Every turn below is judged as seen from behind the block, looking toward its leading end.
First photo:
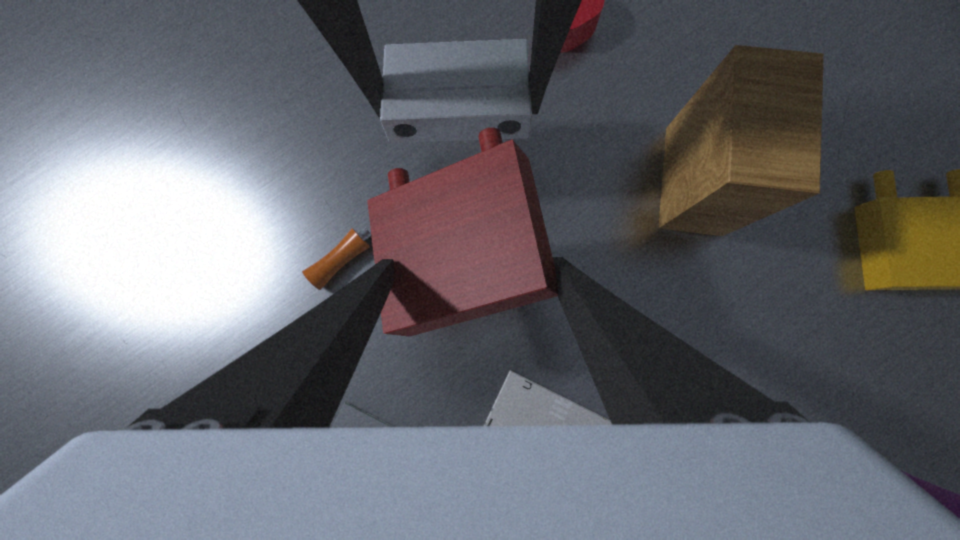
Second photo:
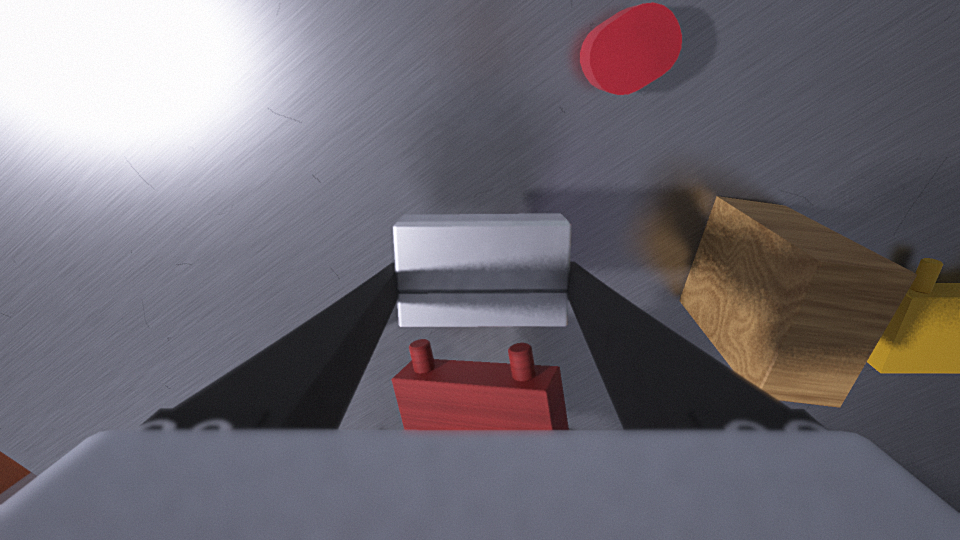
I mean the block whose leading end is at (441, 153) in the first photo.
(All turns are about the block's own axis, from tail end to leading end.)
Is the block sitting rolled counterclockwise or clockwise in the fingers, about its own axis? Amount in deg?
26° counterclockwise
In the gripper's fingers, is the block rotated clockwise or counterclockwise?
counterclockwise
